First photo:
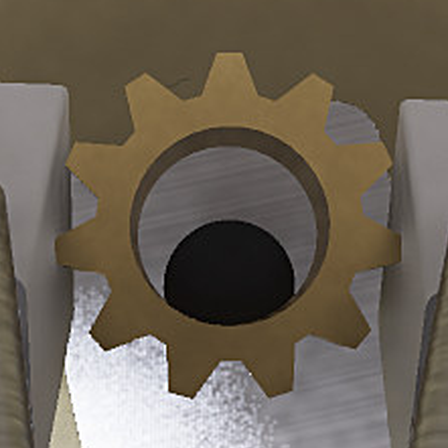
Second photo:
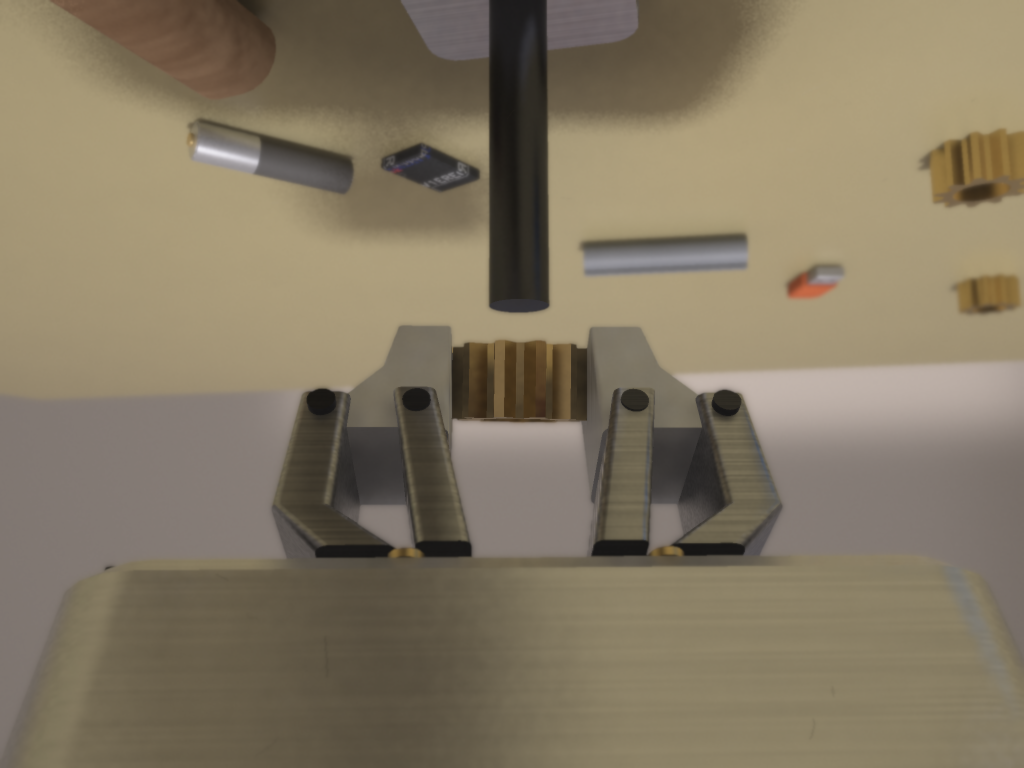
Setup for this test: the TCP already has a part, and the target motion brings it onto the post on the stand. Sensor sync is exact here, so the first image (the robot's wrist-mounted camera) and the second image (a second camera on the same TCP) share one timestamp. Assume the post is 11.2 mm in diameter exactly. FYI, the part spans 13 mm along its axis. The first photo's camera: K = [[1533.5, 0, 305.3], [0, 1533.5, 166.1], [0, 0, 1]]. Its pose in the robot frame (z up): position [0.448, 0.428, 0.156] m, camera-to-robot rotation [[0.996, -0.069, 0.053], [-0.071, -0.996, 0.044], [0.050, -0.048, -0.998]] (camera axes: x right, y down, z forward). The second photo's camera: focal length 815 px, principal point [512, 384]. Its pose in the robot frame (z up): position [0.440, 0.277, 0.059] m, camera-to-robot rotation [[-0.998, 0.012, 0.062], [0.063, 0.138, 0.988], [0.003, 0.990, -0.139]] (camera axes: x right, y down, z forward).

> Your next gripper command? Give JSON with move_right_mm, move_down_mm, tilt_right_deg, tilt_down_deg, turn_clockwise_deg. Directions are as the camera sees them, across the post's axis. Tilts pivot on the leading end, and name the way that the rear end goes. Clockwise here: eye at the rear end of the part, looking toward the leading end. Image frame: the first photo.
{"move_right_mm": 0.2, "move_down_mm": 4.3, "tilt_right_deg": -1, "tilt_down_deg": 3, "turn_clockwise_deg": 0}
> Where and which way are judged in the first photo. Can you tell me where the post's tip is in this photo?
[229, 285]
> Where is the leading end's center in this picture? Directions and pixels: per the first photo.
[227, 235]
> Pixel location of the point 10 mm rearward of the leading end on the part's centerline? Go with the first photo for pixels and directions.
[229, 228]
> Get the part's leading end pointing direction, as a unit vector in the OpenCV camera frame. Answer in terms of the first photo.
[-0.06, 0.10, 0.99]
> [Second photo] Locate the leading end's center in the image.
[519, 349]
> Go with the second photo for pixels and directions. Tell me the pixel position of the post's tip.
[519, 306]
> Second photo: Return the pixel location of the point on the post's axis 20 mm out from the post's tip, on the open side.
[519, 414]
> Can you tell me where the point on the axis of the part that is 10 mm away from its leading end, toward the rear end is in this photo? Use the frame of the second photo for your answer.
[519, 402]
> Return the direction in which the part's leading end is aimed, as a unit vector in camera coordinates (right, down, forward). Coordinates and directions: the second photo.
[0.01, -1.00, 0.09]
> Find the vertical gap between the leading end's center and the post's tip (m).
0.007
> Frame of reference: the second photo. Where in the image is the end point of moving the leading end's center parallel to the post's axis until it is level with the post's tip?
[519, 311]
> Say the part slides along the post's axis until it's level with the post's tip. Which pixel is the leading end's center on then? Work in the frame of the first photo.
[227, 235]
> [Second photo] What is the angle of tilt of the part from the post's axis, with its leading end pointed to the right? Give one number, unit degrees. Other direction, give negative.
1
